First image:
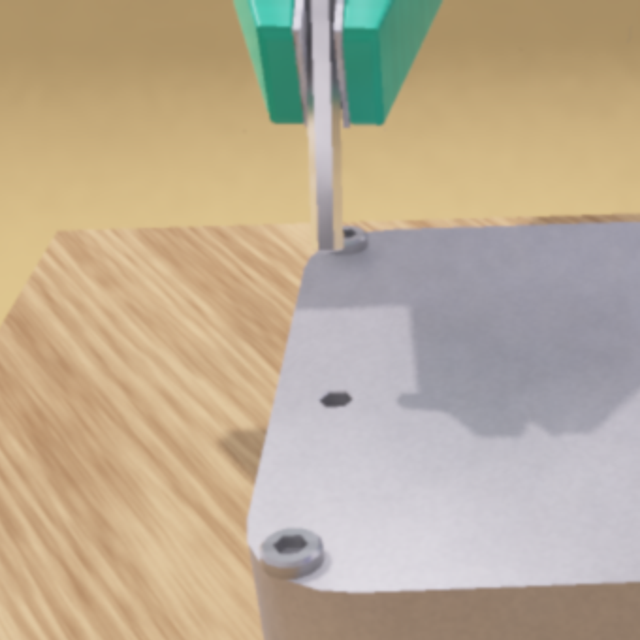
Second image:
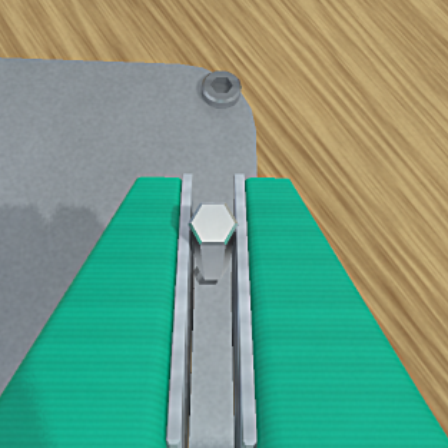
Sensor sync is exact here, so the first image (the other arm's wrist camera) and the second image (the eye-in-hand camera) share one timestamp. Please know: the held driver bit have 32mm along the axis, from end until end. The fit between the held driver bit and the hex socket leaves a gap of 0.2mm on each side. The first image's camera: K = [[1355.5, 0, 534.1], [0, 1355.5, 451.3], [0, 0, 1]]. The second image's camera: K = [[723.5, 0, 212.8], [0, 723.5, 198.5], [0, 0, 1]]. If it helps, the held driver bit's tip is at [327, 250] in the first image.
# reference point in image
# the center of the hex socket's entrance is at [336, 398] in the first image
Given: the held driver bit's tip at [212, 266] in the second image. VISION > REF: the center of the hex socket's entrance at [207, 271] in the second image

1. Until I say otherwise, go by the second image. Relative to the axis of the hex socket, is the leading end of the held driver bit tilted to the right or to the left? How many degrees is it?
right, 1°
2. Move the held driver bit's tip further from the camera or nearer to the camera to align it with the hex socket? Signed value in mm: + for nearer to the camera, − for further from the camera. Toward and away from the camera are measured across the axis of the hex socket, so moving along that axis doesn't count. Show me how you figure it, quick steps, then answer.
The second image: leading end at [212, 266], hex socket at [207, 271]
The first image: leading end at [327, 250], hex socket at [336, 398]
Let g be the gap along the axis, d the offset away from the second image's camera, and s the offset to the right in the second image
s ≈ 0.6 mm
In the second image it looks 0.7 mm out along the axis: 0.38 g + 0.92 d - 0.01 s = 0.7
In the first image it looks 17.4 mm out along the axis: 0.86 g - 0.5 d + 0.12 s = 17.4
Solving: g = 16.6 mm, d = -6.1 mm
Answer: -6.1
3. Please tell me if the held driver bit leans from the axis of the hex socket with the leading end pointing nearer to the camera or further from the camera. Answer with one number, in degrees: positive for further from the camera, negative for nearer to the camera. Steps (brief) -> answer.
Leading end at [212, 266]
30 mm back along its center line: [213, 226]
If it were straight, that would be at [231, 122]
The difference has a component of 97.3 px nearer to the camera
At about 11.02 px/mm, that's 97.3 / 11.02 = 8.8 mm
Its tail end leans asin(8.8 / 30) = 17° that way, so its leading end points further from the camera
Answer: 17
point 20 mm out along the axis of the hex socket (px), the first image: [319, 245]
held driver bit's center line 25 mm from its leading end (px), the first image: [322, 26]
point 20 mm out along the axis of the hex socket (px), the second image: [214, 206]
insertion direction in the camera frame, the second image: [-0.05, 0.47, 0.88]
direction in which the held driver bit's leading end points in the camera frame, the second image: [0.00, 0.19, 0.98]
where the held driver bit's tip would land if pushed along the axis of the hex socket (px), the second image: [206, 313]
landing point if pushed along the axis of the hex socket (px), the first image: [340, 372]
